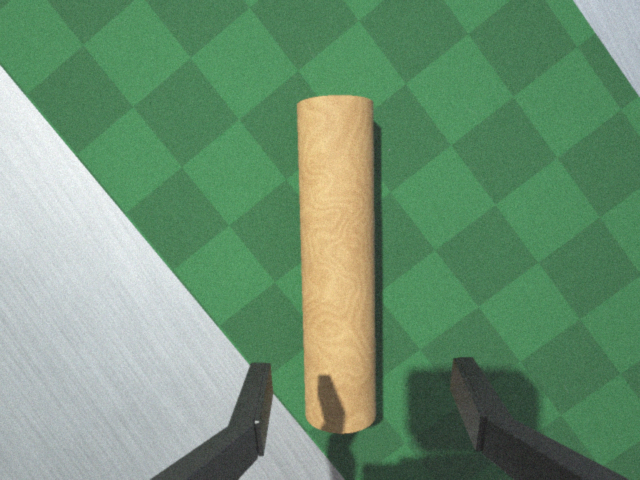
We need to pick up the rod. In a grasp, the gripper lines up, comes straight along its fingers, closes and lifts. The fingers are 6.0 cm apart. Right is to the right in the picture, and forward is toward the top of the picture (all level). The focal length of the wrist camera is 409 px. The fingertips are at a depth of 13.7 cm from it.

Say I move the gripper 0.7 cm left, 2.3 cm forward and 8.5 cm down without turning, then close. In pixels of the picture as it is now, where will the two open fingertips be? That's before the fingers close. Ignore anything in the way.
(279, 267) and (391, 264)

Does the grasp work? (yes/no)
yes

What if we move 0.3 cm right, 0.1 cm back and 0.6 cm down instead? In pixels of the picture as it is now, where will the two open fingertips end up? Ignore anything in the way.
(282, 372) and (454, 368)

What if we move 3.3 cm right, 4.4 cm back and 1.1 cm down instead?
(365, 478) and (527, 474)
